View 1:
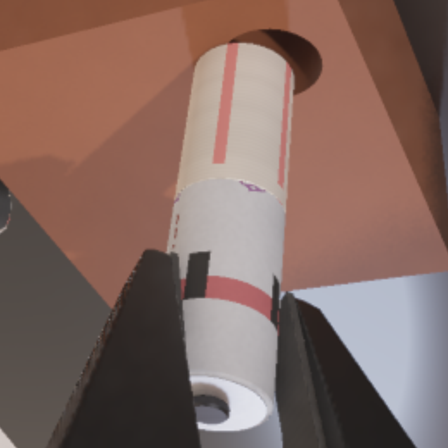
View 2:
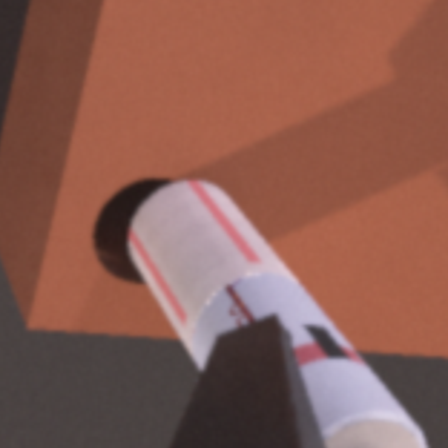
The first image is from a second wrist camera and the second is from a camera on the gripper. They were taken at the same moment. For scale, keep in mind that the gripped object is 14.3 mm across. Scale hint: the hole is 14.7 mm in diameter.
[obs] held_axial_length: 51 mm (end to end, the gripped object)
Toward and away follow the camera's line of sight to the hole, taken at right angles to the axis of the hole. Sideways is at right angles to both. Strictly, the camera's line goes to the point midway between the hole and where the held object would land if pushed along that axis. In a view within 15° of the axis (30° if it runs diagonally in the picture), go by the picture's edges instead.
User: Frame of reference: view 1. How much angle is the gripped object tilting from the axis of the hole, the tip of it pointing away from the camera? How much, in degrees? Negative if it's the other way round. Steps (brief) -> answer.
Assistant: If it were straight, the gripped object would be seen about 48° from end-on
It's seen about 47° from end-on
Its rear end leans 48 - 47 = 1° closer to the camera, so its tip points farther from the camera
=> 1
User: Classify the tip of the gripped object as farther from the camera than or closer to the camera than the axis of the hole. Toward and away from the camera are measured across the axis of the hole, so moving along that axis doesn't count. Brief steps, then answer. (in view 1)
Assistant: View 1: tip at (243, 75), hole at (270, 65)
View 2: tip at (182, 230), hole at (149, 231)
Let g be the gap along the axis, d the offset away from view 1's camera, and s the offset to the right in view 1
s ≈ -3.7 mm
In view 1 it looks 1.7 mm out along the axis: 0.74 g + 0.68 d + 0.01 s = 1.7
In view 2 it looks 3.5 mm across the axis (right is positive): 0.91 d - 0.42 s = 3.5
Solving: g = 0.4 mm, d = 2.1 mm
=> farther
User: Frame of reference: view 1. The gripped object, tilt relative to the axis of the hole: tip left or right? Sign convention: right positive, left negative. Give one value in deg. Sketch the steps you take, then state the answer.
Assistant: Tip at (243, 75)
50 mm back along its center line: (208, 404)
If it were straight, that would be at (223, 408)
The difference has a component of 15.5 px left
At about 9.03 px/mm, that's 15.5 / 9.03 = 1.7 mm
Its rear end leans asin(1.7 / 50) = 2° that way, so its tip points right
=> 2
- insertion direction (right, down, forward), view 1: [0.13, -0.72, 0.69]
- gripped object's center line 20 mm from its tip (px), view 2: (240, 311)
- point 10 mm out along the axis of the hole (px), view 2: (173, 267)
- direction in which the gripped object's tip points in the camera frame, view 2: [-0.32, -0.36, 0.88]
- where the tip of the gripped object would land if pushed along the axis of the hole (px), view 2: (181, 229)
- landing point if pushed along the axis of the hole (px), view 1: (243, 73)
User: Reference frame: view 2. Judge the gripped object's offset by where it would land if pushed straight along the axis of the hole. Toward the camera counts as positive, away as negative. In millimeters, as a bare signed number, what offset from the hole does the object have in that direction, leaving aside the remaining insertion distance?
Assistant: -2.5
